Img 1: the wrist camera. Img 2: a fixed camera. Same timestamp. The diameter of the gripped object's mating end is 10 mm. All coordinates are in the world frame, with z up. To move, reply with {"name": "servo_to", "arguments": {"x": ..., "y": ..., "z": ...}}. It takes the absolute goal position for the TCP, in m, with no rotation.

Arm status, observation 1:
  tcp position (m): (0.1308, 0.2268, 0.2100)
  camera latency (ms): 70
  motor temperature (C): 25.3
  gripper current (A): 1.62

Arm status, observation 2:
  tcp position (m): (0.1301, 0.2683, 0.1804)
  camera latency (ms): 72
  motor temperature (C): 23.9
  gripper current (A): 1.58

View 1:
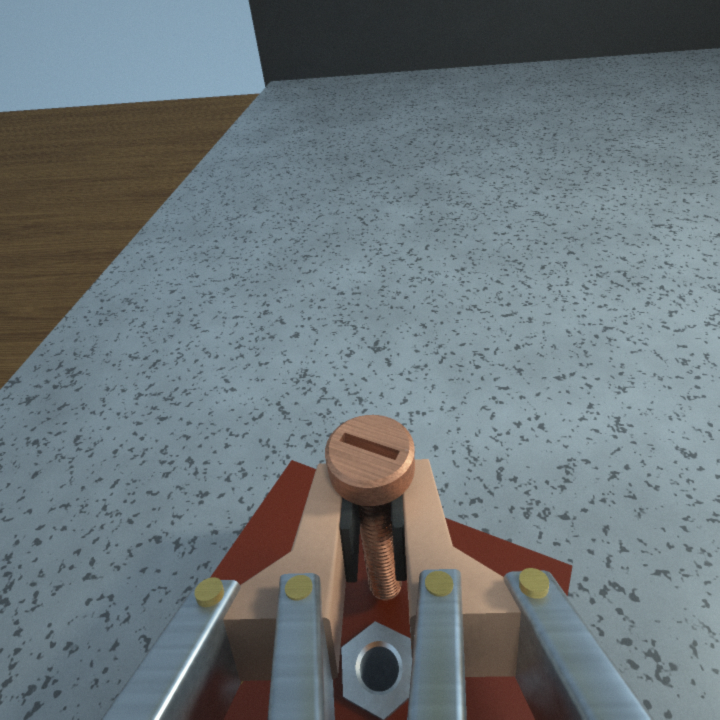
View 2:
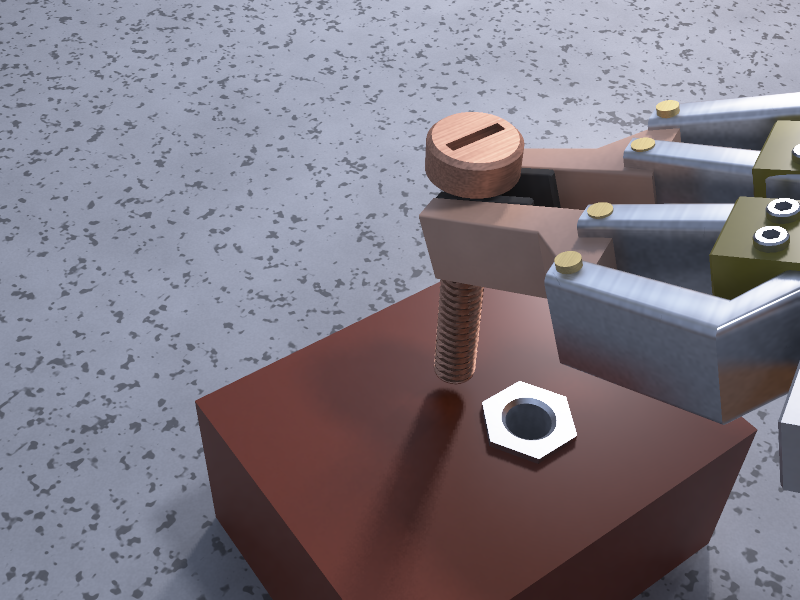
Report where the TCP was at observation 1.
(0.1308, 0.2268, 0.2100)
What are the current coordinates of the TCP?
(0.1301, 0.2683, 0.1804)
